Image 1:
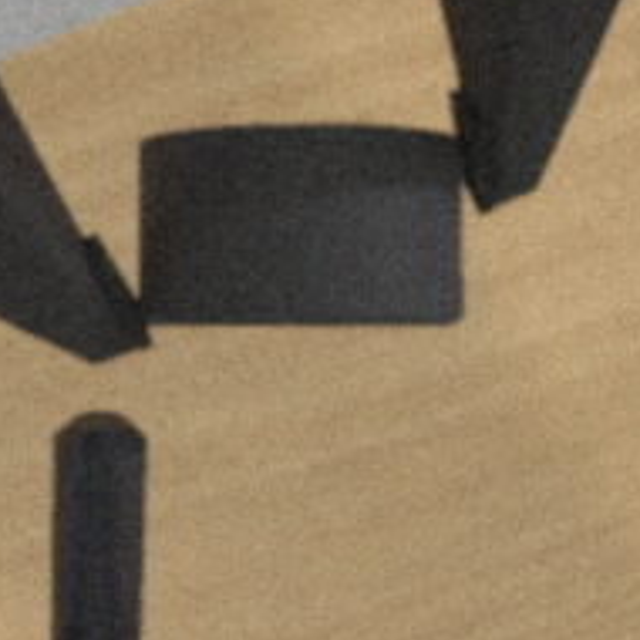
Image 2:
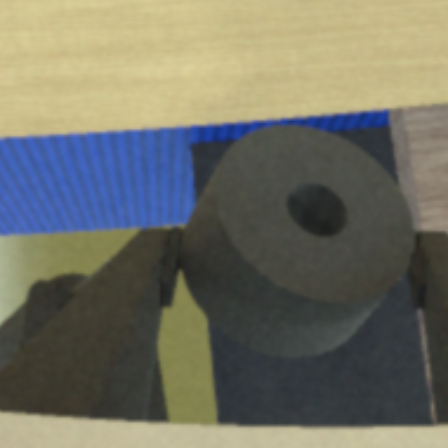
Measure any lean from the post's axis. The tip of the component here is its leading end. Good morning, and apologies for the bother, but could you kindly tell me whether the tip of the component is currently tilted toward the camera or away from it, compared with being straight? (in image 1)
Toward
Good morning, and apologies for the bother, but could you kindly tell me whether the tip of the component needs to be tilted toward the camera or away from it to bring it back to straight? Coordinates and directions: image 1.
Away
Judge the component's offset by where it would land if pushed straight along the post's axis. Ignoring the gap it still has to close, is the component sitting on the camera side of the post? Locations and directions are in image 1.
No
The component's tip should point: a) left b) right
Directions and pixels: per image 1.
a
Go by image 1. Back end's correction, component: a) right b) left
a
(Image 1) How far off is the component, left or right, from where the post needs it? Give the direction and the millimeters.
16 mm right
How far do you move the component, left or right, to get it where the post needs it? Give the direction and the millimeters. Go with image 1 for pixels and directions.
16 mm left
